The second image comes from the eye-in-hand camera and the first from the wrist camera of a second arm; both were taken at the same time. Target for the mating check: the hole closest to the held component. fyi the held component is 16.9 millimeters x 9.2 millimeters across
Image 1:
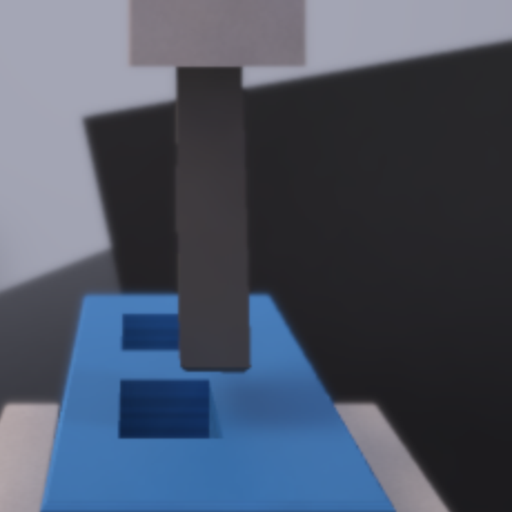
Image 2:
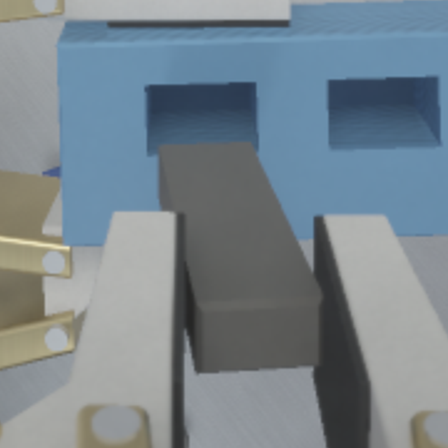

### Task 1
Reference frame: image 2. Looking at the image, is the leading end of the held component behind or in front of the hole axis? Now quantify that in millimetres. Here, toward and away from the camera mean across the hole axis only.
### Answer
behind, 6 mm

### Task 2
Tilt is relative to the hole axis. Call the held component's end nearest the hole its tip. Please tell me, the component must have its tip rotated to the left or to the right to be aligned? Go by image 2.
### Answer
To the right.
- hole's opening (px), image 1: (167, 406)
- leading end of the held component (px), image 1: (212, 359)
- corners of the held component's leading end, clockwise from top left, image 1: (184, 348), (235, 349), (244, 372), (186, 372)
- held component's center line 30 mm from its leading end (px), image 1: (208, 140)
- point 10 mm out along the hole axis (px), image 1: (167, 331)
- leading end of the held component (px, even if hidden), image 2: (204, 166)
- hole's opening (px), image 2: (201, 119)
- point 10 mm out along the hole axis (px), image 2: (203, 140)
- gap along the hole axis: 6 mm
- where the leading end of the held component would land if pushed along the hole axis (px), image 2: (203, 152)
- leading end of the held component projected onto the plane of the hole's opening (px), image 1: (212, 406)

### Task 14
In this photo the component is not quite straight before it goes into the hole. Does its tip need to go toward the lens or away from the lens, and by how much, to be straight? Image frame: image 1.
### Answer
Away from the lens, 7°

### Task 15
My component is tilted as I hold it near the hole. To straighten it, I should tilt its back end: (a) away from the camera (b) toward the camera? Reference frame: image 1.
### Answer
b
